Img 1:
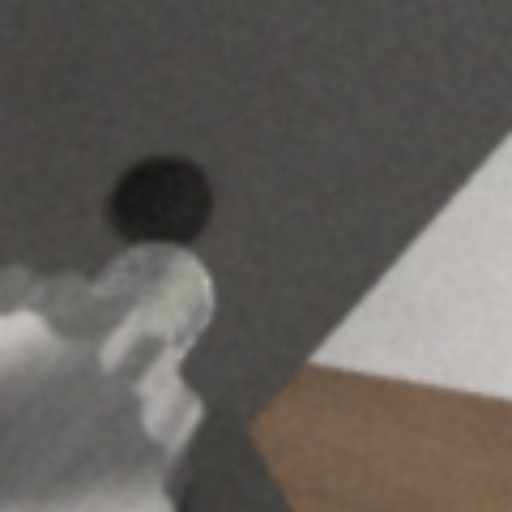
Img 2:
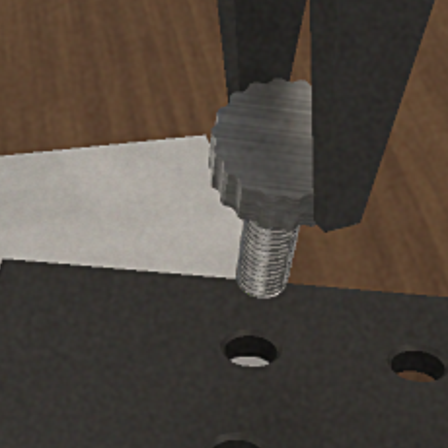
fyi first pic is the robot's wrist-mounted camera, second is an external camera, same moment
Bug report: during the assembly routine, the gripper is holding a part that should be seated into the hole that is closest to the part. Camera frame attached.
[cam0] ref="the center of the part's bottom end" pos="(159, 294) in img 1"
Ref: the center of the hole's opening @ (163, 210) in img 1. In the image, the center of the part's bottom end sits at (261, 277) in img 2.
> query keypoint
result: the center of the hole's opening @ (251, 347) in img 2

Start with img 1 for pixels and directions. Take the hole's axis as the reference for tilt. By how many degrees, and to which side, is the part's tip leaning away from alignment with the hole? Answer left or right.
18.0 degrees, right
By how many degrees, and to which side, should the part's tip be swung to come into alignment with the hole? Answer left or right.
18.0 degrees, left
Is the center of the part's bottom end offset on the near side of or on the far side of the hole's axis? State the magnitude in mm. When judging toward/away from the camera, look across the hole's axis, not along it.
Near side, 0.8 mm
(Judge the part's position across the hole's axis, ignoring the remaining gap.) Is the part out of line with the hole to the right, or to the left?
left
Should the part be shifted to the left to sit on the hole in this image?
No
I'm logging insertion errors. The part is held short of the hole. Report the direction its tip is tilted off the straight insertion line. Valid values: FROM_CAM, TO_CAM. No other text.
FROM_CAM
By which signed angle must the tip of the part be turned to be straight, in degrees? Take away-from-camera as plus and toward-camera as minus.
-15.0°
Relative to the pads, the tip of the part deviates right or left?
Right
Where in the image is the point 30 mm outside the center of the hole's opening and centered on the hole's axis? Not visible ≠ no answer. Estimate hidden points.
(190, 338)
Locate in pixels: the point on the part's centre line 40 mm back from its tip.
(32, 437)
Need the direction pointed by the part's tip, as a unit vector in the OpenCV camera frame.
[0.35, -0.42, 0.84]
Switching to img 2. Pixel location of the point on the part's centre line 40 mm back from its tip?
(281, 165)
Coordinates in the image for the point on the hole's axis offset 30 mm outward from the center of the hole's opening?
(260, 237)
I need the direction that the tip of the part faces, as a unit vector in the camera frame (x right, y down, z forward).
[-0.02, 0.41, 0.91]
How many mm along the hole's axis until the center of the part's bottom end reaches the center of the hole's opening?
21.1 mm
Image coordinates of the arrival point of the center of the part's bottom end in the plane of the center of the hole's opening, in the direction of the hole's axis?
(255, 353)
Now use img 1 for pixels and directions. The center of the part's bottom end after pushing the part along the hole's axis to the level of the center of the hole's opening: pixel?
(143, 208)
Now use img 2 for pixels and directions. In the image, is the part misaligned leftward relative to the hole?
No
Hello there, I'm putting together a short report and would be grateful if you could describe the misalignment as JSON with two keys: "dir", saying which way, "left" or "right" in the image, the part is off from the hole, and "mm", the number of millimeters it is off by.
{"dir": "right", "mm": 1.0}
